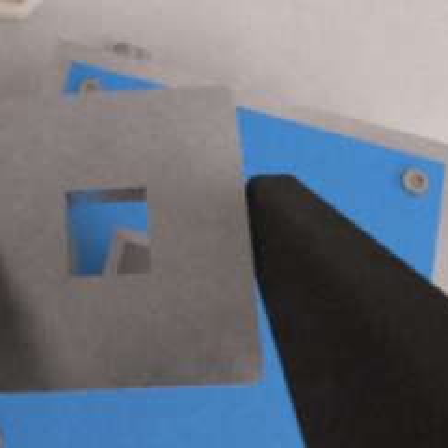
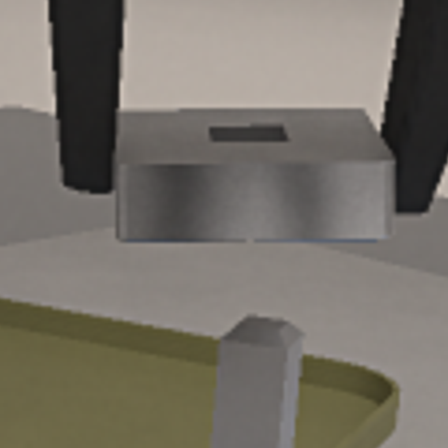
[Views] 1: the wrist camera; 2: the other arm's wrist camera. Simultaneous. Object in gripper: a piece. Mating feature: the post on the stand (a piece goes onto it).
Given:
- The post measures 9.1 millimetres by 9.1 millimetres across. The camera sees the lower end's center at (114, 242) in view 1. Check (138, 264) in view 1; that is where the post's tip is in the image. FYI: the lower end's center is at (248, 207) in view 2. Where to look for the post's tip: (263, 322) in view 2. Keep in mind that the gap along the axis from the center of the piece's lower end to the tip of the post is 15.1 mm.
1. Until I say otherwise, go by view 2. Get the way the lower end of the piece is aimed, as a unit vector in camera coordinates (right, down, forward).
[0.00, 0.95, 0.30]
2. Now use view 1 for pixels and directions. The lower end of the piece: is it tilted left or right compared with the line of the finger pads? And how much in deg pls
4.9 degrees right
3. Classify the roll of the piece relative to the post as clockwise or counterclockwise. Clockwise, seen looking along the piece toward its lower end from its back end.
counterclockwise
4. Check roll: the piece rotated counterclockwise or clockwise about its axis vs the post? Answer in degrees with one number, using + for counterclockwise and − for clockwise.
18.4
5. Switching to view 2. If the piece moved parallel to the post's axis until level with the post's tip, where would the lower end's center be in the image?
(238, 320)
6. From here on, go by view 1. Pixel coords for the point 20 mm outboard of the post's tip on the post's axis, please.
(141, 236)
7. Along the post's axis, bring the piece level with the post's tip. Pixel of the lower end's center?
(115, 263)
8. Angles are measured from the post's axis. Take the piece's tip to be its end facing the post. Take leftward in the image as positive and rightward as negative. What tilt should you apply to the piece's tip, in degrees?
4.8°
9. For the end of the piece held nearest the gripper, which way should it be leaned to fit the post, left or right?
right
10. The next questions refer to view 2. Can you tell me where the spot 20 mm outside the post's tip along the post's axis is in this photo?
(276, 172)
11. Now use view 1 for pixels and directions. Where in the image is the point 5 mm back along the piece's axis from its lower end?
(110, 237)
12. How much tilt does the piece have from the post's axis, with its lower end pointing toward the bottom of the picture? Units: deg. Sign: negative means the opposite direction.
-2.8
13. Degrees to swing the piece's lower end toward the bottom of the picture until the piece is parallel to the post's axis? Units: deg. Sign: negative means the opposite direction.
2.8
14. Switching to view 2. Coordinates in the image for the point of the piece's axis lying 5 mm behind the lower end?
(248, 169)
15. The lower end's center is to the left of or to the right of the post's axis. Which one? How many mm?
3.3 mm left
